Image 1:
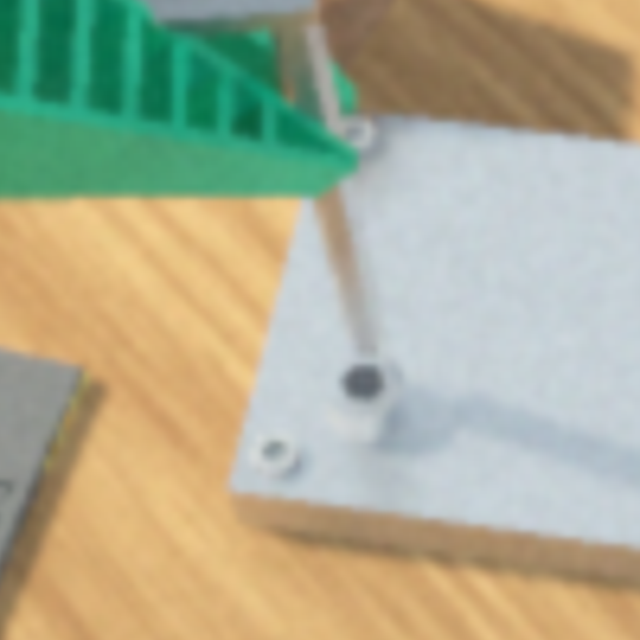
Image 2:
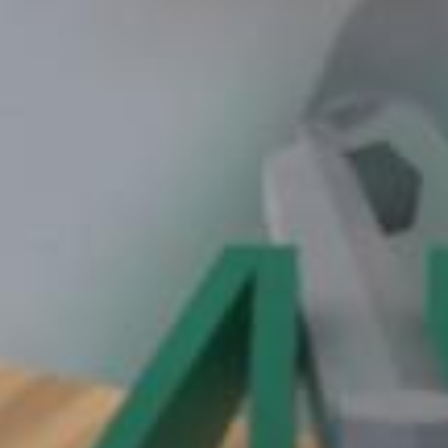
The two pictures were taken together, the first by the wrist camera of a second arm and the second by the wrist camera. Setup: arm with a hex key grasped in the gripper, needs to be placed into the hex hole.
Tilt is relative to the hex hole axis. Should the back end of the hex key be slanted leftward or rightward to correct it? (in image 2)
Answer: It should be slanted leftward.
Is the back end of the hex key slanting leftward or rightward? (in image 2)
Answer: It slants rightward.
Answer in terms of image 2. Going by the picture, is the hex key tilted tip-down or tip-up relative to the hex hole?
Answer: tip-up
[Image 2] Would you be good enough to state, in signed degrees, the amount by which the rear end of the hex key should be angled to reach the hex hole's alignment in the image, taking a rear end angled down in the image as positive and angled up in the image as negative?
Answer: -2°
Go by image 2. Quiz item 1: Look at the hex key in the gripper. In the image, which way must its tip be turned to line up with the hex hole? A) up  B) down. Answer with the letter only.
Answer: B
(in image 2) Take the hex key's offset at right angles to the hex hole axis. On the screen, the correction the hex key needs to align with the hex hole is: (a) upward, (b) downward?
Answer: (b) downward
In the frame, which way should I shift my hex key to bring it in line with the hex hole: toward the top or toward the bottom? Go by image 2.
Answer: bottom
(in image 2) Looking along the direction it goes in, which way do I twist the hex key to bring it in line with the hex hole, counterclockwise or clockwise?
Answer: Twist it 12° clockwise.
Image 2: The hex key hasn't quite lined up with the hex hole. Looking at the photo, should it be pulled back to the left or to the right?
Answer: It should be pulled back to the right.
